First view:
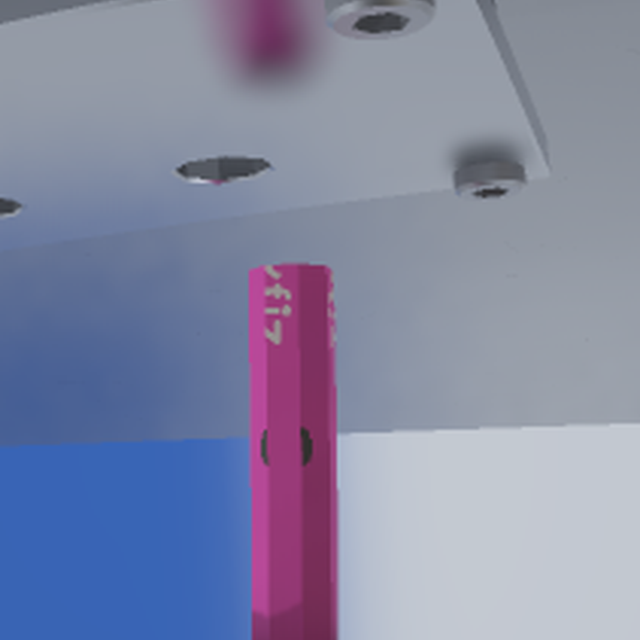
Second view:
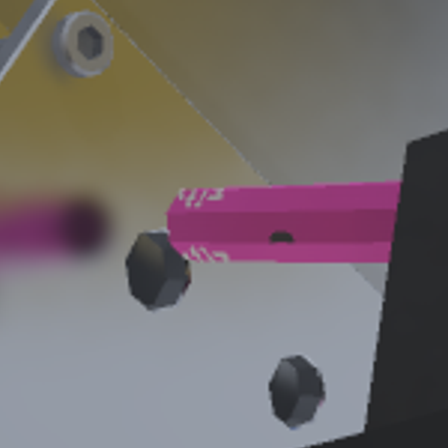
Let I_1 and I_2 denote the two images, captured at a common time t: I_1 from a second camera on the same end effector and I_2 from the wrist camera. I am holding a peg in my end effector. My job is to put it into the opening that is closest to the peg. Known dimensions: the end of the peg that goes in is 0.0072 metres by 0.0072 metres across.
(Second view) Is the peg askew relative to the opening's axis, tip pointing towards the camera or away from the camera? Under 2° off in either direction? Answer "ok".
towards
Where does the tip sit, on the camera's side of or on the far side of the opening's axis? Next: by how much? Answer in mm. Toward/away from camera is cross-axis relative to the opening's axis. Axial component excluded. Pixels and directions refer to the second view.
3 mm to the camera's side
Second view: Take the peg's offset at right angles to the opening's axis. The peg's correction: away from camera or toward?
Away from the camera.
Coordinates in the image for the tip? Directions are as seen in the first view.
(291, 270)
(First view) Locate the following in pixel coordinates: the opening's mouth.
(223, 170)
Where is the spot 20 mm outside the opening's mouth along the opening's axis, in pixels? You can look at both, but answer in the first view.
(237, 391)
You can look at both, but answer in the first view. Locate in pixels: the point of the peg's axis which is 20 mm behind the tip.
(294, 495)
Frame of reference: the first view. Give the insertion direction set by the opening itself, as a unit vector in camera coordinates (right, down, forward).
[-0.06, -1.00, 0.06]
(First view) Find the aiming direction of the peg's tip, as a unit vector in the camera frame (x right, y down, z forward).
[-0.01, -1.00, 0.04]
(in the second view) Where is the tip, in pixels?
(193, 224)
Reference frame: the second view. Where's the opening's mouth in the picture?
(158, 270)
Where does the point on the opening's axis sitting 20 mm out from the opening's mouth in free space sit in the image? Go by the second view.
(285, 268)
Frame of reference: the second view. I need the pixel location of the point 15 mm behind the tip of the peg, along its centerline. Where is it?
(299, 223)
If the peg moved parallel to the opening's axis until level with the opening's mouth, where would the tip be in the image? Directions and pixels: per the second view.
(137, 226)
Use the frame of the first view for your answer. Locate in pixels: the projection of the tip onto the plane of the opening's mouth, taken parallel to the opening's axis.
(283, 168)
